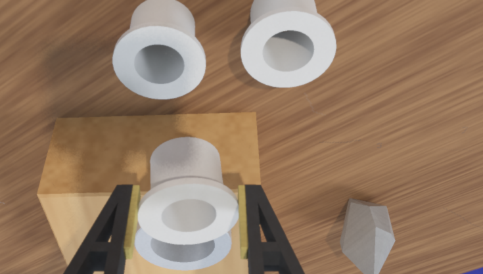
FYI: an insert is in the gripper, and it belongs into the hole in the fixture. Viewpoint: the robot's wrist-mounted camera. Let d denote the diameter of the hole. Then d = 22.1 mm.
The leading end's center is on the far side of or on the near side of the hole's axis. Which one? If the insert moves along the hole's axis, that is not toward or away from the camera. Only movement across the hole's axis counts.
near side

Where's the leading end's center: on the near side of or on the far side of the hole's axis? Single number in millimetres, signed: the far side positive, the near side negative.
-44

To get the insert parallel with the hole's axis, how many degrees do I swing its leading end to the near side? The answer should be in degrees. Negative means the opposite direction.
0

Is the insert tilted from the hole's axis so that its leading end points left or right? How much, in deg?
left, 5°

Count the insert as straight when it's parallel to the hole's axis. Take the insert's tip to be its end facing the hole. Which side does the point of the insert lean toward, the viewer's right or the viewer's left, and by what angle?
The viewer's left, 5°

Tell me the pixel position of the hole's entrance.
[182, 245]

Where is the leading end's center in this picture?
[185, 161]

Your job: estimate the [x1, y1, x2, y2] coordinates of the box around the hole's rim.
[150, 226, 214, 262]

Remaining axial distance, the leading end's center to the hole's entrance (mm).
1 mm

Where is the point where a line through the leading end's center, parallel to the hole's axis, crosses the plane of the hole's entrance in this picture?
[185, 158]

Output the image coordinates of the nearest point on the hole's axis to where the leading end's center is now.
[182, 247]
